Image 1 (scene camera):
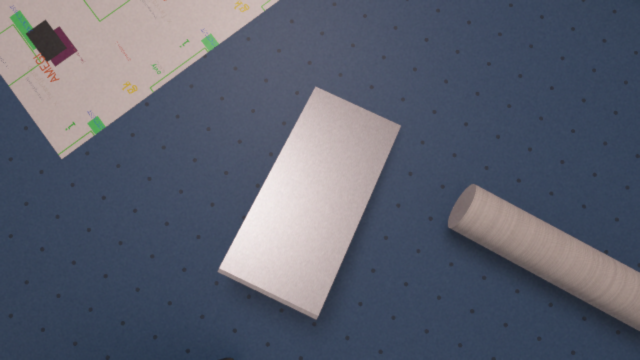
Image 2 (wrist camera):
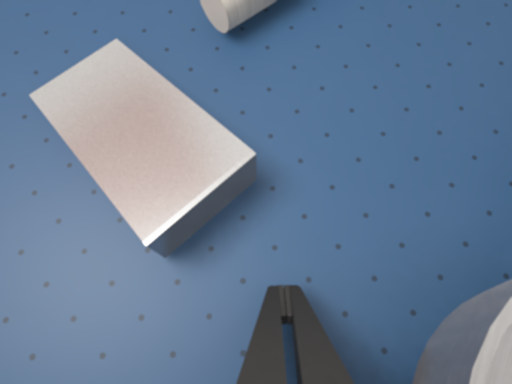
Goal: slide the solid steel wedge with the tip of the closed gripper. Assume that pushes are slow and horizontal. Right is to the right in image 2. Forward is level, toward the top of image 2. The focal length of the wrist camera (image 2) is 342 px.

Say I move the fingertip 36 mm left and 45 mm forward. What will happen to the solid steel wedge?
It slides along with almost no turn.

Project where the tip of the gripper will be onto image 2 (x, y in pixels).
(201, 185)

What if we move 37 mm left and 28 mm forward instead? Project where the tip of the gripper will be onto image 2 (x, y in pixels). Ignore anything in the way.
(196, 221)

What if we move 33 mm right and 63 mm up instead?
(442, 265)

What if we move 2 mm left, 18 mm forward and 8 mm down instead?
(276, 247)
